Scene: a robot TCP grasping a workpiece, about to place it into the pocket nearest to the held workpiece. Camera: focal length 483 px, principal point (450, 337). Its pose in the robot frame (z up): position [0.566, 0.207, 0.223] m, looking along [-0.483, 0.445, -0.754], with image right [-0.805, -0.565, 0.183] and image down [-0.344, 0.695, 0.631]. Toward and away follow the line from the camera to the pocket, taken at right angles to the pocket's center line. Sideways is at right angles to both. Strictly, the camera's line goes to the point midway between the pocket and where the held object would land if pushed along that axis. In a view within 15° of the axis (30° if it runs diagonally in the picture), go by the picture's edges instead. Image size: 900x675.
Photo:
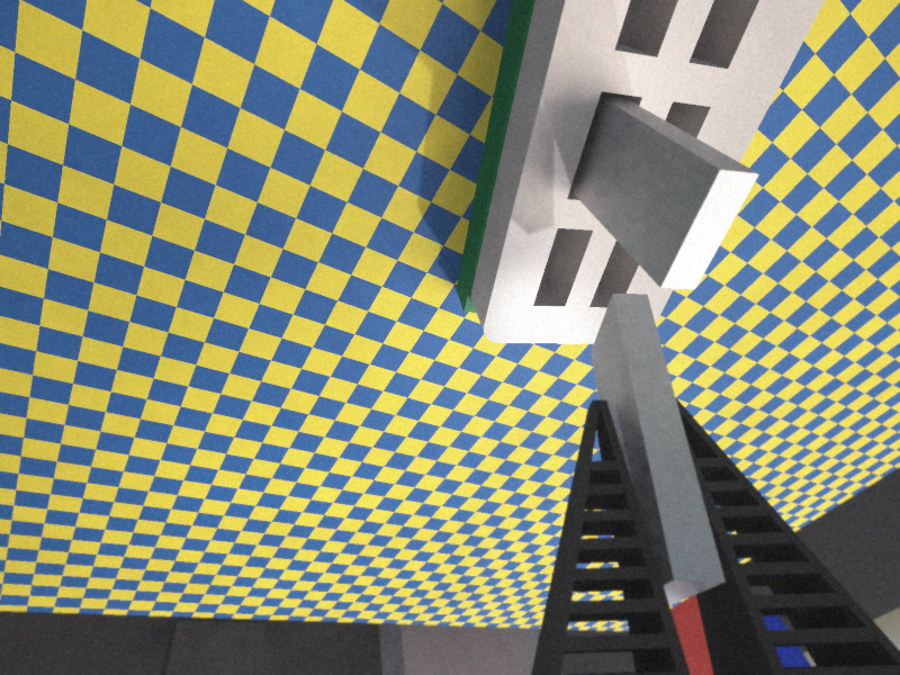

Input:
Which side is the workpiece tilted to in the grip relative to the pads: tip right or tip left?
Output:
right
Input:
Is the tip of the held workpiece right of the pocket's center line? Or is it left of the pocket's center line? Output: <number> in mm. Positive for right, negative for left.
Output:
3.2
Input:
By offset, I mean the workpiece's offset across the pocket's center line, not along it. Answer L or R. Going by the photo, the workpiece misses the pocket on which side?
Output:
R
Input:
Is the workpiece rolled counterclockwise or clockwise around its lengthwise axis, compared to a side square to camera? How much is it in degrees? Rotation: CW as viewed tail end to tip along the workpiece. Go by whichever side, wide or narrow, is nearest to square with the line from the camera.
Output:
21 deg clockwise
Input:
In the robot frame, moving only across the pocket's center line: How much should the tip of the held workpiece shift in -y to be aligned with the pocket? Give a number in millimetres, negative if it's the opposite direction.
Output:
-2.8
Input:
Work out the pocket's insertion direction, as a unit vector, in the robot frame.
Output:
[0.00, 0.00, -1.00]
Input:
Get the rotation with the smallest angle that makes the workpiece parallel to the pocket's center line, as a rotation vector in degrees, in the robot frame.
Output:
[19, -2, 0]
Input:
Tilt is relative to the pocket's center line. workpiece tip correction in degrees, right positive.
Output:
-18
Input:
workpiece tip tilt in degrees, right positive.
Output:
18
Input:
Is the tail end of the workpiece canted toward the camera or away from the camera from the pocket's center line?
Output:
away
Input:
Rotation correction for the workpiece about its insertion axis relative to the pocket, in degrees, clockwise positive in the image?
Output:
+11
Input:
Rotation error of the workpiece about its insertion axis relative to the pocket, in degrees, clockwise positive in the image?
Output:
-11
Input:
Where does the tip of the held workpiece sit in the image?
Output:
(616, 324)
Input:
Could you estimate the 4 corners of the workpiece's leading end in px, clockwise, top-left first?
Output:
(612, 293), (647, 293), (620, 351), (590, 350)
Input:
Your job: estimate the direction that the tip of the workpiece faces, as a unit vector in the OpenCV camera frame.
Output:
[0.04, -0.81, 0.59]
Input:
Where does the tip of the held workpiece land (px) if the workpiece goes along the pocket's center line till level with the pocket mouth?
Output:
(573, 264)
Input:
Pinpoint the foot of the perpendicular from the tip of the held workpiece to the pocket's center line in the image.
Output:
(603, 330)
